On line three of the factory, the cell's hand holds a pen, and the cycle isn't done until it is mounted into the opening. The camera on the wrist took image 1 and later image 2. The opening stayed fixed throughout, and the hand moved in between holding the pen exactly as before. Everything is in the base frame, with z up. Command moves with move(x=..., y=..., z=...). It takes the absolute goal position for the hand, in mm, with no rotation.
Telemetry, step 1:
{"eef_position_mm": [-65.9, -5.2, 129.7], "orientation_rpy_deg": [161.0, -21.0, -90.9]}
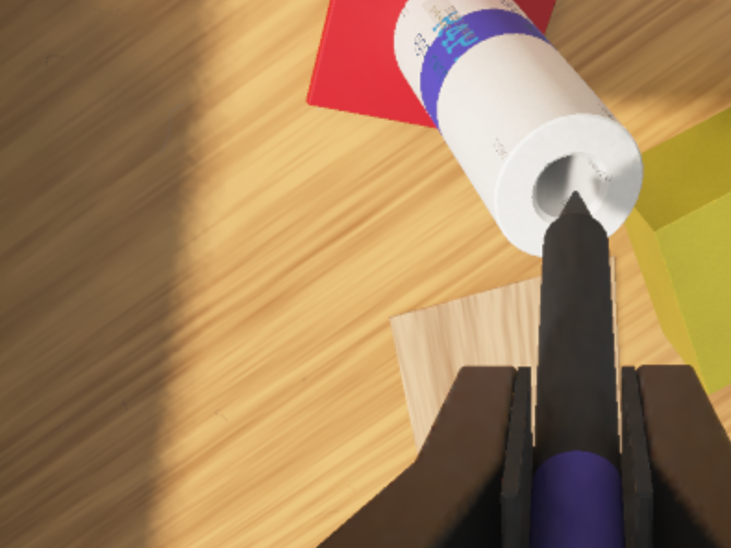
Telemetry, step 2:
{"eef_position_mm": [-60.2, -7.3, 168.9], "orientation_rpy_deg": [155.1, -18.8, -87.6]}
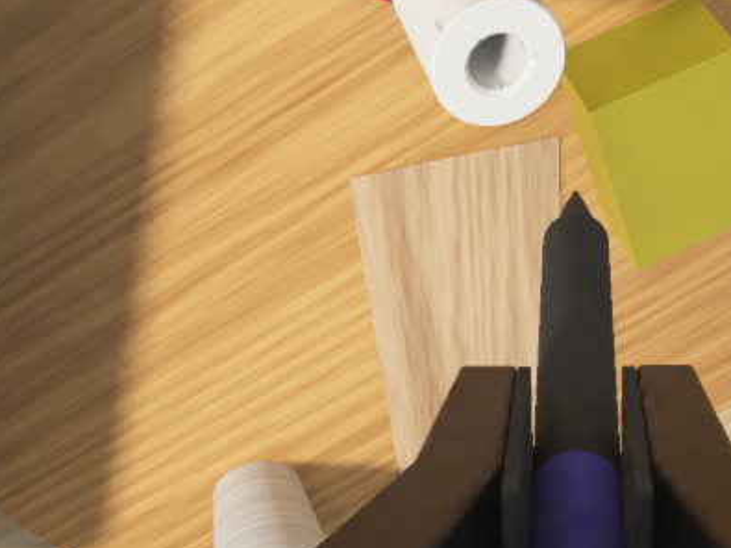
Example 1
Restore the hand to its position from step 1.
move(x=-65.9, y=-5.2, z=129.7)

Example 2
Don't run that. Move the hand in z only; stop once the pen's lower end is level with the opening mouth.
move(x=-60.2, y=-7.3, z=129.1)

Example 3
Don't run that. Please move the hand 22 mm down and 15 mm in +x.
move(x=-45.2, y=-7.3, z=146.9)
